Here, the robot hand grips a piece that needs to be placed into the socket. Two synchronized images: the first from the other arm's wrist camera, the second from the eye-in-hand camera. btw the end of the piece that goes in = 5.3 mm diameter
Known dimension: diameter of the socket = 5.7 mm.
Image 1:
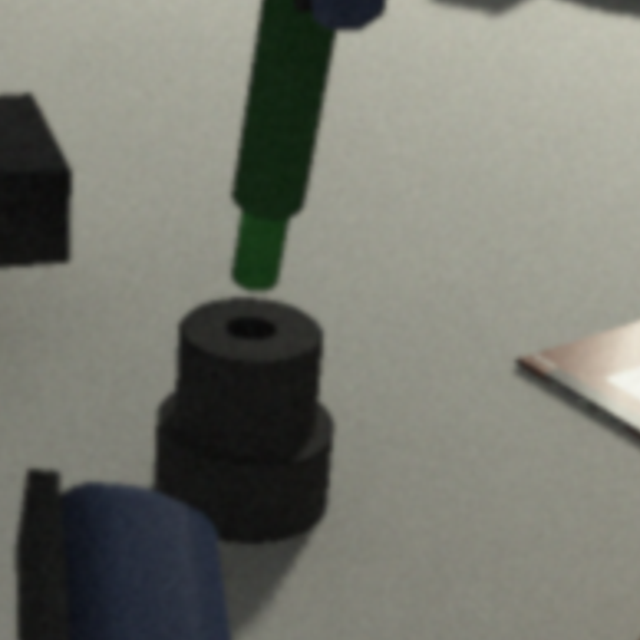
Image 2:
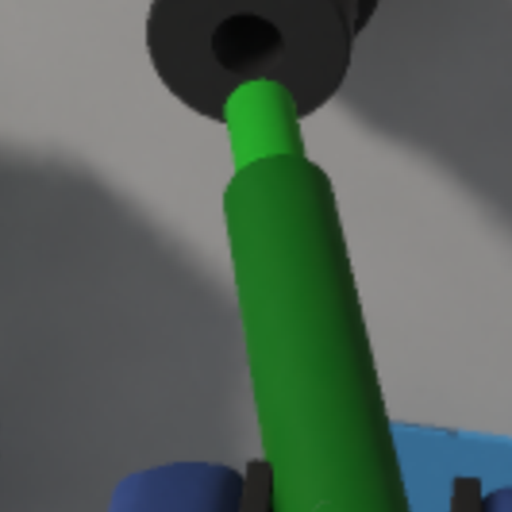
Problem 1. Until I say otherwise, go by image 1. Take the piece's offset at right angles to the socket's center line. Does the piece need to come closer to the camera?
No.
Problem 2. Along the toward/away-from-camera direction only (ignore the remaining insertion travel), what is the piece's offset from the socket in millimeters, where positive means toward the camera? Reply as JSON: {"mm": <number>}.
{"mm": 1.8}
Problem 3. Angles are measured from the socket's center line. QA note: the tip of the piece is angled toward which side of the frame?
Left
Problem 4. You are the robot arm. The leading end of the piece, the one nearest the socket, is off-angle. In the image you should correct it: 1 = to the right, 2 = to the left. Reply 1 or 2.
1
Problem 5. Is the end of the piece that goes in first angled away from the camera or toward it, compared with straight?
away
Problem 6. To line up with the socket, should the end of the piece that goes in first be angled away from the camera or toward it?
toward
